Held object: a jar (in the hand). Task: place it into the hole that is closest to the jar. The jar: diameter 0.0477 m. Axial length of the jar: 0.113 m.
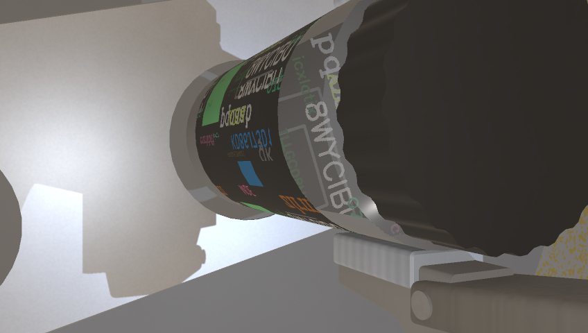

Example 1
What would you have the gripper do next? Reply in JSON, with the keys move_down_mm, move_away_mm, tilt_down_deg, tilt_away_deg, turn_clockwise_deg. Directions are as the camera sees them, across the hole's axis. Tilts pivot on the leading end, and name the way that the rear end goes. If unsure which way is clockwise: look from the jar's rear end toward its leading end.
{"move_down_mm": 0.8, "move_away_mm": -0.4, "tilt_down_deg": 0, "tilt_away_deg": 0, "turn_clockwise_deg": 0}
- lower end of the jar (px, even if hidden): (253, 137)
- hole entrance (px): (250, 140)
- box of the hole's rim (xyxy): [170, 59, 320, 219]
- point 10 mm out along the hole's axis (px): (260, 138)
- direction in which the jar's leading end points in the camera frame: [-0.40, 0.00, 0.91]
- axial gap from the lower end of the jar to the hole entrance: 2.9 mm
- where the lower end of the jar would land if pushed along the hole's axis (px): (251, 137)
